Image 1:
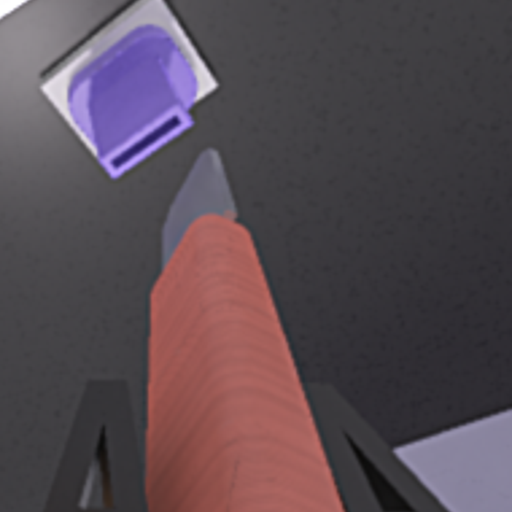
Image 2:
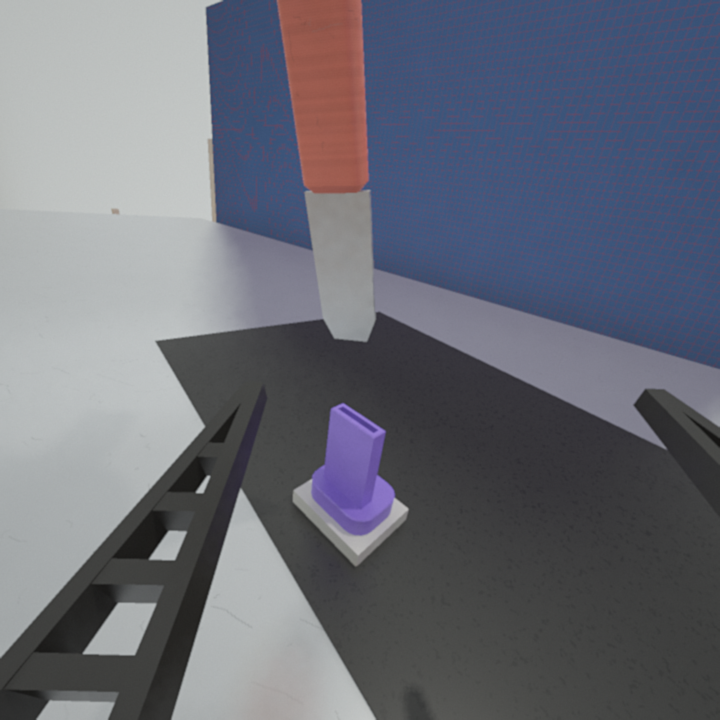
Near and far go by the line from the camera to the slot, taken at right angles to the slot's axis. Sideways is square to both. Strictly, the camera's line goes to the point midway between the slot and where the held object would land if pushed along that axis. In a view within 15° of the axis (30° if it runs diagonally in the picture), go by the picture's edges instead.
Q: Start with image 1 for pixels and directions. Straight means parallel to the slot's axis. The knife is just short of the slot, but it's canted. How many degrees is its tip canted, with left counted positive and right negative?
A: -4°

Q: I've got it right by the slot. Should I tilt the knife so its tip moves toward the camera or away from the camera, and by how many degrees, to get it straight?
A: Tip toward the camera, 15°

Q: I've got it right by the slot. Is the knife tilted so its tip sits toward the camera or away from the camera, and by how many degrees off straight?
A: Tip away from the camera, 15°

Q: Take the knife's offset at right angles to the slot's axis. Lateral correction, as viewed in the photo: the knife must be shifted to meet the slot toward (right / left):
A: Left

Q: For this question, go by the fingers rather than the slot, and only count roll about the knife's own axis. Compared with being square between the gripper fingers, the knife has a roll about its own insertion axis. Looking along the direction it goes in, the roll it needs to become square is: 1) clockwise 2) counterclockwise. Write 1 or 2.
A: 2

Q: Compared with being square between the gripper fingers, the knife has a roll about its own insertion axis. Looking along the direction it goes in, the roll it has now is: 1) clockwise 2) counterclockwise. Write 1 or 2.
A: 1

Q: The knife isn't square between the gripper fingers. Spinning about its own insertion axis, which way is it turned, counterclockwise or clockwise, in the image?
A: clockwise

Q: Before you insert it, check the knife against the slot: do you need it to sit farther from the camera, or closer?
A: Farther

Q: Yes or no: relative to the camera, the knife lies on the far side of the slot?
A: No

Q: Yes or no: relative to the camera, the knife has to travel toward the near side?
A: No

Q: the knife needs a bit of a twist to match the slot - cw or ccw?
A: cw

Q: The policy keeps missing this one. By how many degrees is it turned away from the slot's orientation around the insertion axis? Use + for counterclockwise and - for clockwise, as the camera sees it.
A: 29°

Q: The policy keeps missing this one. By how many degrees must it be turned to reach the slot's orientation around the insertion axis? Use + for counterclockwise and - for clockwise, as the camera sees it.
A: -29°
